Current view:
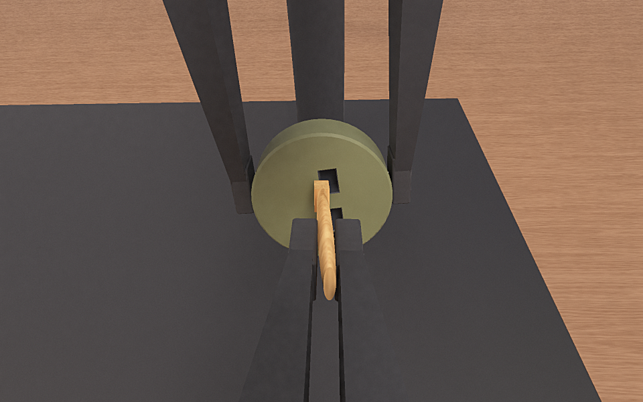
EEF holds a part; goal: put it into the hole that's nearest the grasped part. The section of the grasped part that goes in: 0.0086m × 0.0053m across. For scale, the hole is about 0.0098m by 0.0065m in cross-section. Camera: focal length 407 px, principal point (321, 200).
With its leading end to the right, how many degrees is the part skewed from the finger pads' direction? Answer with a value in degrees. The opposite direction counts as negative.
-3
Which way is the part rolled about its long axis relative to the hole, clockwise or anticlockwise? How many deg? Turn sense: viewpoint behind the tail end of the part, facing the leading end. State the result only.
clockwise, 8°
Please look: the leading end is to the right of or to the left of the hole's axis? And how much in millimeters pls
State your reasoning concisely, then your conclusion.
Leading end at (321, 190), hole at (328, 181)
Gap along the axis ≈ 0.7 mm
Pushed straight in, it lands at (321, 189)
Its miss has a component of 7.8 px to the left
Scale that way ≈ 2.67 px/mm
Offset = 7.8 / 2.67 = 2.9 mm
Answer: left, 2.9 mm
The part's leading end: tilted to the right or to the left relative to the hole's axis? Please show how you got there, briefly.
Leading end at (321, 190)
50 mm back along its center line: (327, 262)
If it were straight, that would be at (321, 279)
The difference has a component of 6.9 px to the right
At about 3.77 px/mm, that's 6.9 / 3.77 = 1.8 mm
Its tail end leans asin(1.8 / 50) = 2° that way, so its leading end points to the left
Answer: left
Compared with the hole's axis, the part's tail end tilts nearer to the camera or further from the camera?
nearer
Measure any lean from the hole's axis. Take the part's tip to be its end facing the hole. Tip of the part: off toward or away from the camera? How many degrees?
Away, 6°
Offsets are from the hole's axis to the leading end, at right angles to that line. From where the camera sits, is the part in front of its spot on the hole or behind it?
behind
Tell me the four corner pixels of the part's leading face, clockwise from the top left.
(314, 180), (327, 180), (327, 199), (314, 199)
